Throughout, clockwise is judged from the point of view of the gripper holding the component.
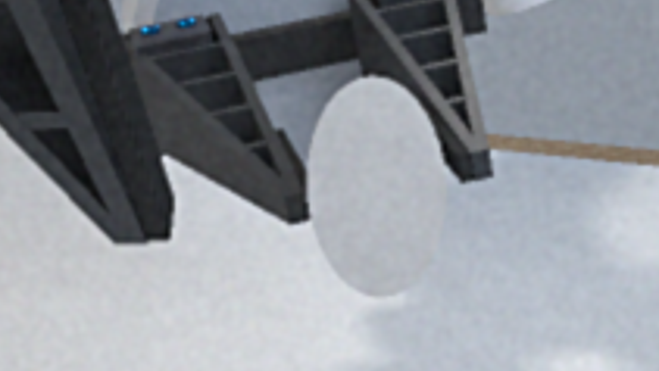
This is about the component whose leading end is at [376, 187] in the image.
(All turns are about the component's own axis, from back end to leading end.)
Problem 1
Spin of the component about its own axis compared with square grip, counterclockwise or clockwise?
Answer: counterclockwise

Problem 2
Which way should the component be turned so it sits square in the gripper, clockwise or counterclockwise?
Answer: clockwise
